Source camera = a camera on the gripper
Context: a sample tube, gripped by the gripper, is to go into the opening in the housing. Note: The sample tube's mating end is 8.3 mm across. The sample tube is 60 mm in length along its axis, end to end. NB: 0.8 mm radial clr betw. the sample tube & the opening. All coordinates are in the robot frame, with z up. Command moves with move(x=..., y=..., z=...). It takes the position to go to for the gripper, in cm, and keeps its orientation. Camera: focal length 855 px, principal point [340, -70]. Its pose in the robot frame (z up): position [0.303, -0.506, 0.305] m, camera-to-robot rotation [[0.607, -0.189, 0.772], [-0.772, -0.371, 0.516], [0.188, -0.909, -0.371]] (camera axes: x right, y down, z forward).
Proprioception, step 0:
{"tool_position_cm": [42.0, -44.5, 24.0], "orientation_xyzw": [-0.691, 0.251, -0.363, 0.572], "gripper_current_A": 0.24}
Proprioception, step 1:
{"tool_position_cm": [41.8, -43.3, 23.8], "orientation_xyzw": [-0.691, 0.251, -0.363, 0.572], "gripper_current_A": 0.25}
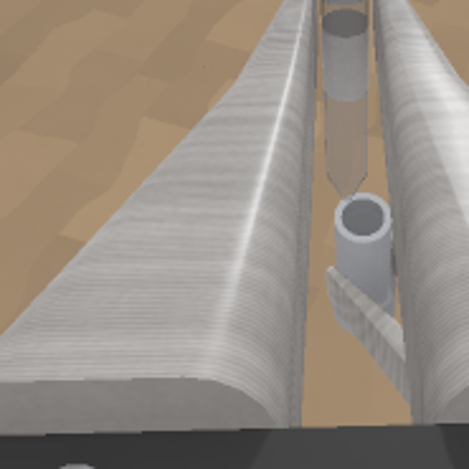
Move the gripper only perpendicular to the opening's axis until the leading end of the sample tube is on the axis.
move(x=42.9, y=-42.8, z=24.2)
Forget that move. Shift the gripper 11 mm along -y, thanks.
move(x=41.8, y=-44.4, z=23.8)
